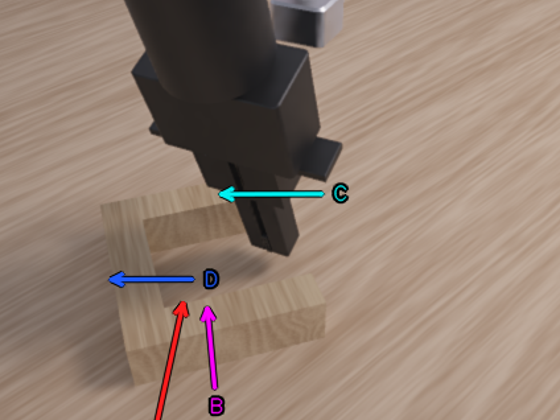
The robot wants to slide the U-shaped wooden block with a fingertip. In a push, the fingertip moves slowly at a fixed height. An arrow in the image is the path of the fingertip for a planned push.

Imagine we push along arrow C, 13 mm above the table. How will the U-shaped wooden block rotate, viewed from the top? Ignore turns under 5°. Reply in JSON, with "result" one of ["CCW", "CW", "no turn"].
{"result": "CCW"}
